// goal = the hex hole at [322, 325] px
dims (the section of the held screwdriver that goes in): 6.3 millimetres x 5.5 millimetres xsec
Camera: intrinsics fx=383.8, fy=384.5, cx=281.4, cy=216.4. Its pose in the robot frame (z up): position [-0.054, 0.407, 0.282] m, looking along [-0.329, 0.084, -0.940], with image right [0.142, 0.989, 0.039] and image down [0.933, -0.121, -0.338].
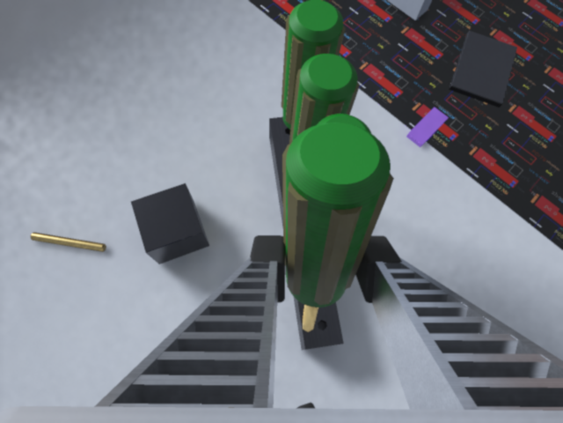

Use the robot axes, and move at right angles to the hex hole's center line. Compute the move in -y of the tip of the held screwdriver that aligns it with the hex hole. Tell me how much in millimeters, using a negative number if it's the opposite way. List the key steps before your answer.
Move right ≈ 14.0 mm, along [0.14, 0.99, 0.00]
Move down in the image ≈ -3.7 mm, along [0.99, -0.14, 0.00]
y: 14.0 × 0.99 + -3.7 × -0.14 = 14.4 mm
Answer: -14.4
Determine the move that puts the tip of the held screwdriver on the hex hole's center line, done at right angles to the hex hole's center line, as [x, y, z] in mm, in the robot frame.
[-1.7, 14.4, 0.0]
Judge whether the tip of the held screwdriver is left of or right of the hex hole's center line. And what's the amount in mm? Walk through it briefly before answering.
Leading end at (307, 326), hex hole at (322, 325)
Gap along the axis ≈ 44.1 mm
Pushed straight in, it lands at (300, 331)
Its miss has a component of 21.7 px left
Scale that way ≈ 1.55 px/mm
Offset = 21.7 / 1.55 = 14.0 mm
Answer: left, 14.0 mm
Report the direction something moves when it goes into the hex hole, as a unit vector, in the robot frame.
[0.00, 0.00, -1.00]
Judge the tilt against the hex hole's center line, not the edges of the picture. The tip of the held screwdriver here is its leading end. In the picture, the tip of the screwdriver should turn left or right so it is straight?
left
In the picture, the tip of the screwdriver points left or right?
right
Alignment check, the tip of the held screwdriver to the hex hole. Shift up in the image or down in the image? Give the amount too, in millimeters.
up, 3.7 mm
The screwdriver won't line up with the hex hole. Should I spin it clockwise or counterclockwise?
Spin it 9° counterclockwise.
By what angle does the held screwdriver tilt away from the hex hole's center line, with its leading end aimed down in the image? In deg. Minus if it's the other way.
11
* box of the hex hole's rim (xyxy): [317, 319, 327, 330]
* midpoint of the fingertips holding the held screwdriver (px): (319, 253)
